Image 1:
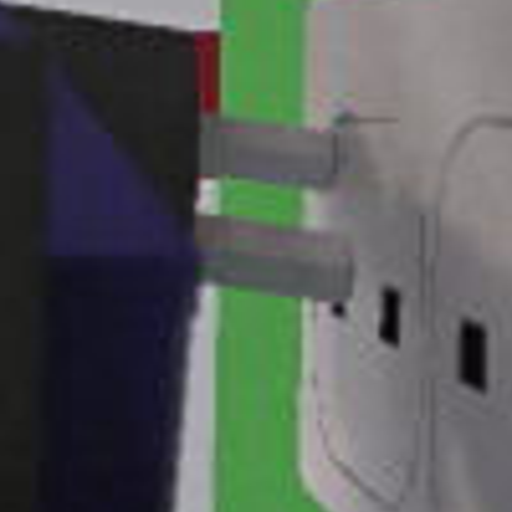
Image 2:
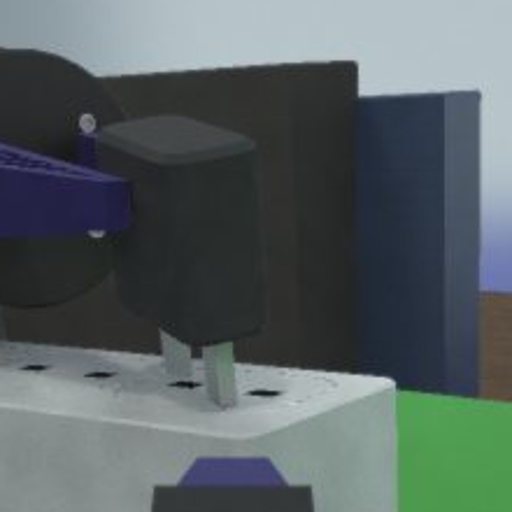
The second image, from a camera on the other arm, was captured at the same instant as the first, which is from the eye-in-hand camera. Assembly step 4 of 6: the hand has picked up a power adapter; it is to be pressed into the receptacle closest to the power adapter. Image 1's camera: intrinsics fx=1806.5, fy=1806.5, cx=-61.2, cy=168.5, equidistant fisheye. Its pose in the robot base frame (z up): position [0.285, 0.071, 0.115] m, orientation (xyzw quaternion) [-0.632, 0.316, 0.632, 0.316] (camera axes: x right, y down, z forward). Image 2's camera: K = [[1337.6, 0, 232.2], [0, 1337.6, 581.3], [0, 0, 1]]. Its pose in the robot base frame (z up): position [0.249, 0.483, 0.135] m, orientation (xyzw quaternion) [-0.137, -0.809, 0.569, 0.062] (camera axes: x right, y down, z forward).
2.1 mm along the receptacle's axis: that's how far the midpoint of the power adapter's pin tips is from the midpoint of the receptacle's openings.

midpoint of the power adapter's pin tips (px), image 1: (342, 213)
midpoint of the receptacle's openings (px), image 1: (362, 303)
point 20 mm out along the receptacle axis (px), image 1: (163, 305)
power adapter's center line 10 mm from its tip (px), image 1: (243, 198)
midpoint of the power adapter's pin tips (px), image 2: (200, 387)
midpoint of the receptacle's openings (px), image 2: (224, 388)
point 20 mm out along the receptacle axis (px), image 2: (218, 297)
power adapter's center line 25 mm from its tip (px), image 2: (187, 273)
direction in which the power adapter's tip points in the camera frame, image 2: [0.09, 0.87, 0.49]
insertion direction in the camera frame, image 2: [0.06, 0.94, 0.35]
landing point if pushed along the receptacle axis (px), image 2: (201, 397)
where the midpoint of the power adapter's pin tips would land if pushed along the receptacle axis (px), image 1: (363, 213)
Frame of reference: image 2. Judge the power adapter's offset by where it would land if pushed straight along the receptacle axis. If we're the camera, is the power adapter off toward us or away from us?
toward us
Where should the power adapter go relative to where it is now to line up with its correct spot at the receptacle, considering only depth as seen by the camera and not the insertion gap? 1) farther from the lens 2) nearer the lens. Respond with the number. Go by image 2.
1
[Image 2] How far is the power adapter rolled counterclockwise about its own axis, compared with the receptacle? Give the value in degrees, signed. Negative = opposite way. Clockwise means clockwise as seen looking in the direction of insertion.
-26
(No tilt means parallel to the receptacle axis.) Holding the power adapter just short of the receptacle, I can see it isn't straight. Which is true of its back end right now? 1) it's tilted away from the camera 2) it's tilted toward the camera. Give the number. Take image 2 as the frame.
2
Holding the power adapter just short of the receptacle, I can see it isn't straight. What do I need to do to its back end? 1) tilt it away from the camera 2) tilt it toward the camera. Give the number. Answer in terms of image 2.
1
